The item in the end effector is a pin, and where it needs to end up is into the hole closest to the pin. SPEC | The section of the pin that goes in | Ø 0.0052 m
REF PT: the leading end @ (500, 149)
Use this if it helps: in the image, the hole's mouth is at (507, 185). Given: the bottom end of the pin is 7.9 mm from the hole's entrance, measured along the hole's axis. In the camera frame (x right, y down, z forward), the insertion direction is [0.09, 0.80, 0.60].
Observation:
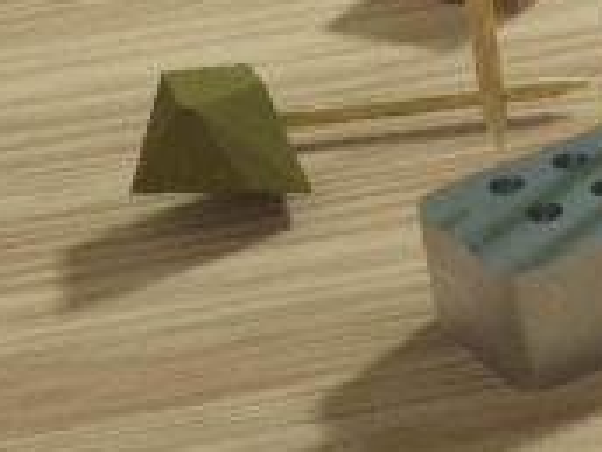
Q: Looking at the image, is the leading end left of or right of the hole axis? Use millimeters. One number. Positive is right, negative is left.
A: 0
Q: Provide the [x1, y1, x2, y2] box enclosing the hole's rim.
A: [488, 176, 525, 194]
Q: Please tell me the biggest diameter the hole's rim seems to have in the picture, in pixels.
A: 37 px
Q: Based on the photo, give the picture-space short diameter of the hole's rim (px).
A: 18 px
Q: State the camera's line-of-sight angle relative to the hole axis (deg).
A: 61.9°
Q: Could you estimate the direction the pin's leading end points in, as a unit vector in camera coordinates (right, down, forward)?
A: [0.08, 0.80, 0.60]
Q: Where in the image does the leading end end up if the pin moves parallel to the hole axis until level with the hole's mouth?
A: (506, 184)
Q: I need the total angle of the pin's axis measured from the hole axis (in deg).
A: 0.2°
